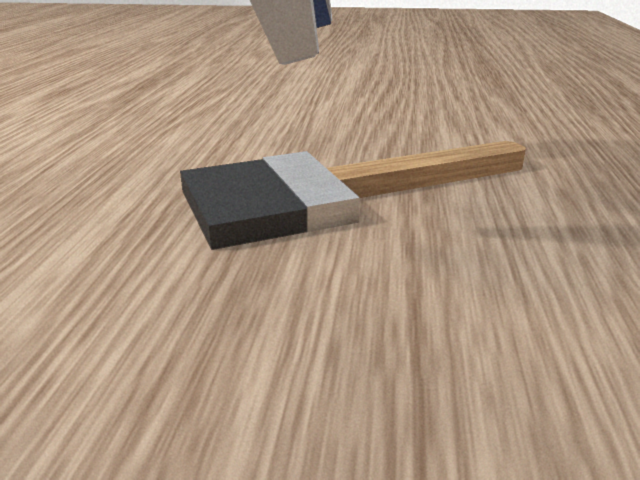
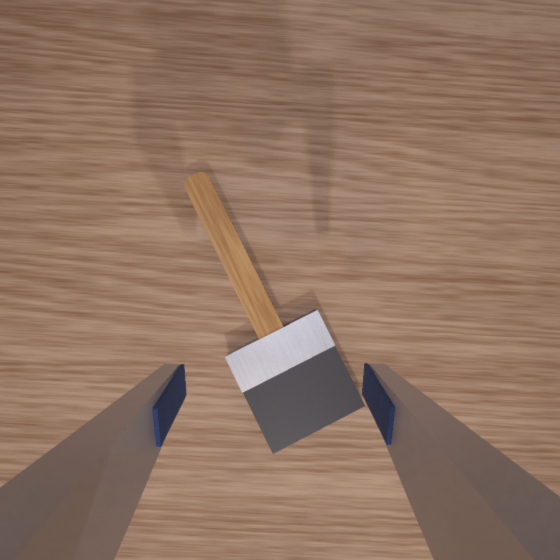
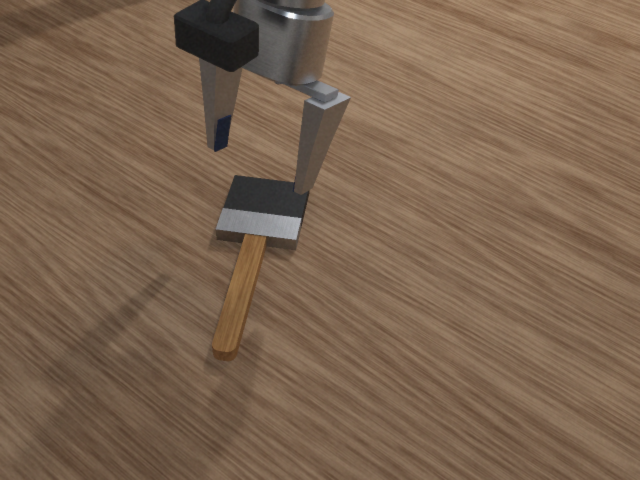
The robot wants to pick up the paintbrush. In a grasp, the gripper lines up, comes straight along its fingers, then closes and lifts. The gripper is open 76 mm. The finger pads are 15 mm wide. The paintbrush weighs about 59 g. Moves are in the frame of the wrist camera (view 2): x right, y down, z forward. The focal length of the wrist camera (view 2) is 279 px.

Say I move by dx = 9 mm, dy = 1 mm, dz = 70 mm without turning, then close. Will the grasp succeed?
No.

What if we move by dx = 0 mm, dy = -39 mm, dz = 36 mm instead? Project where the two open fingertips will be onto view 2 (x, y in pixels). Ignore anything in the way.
(207, 286) and (343, 286)

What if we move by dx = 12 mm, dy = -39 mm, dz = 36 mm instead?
(230, 286) and (365, 286)
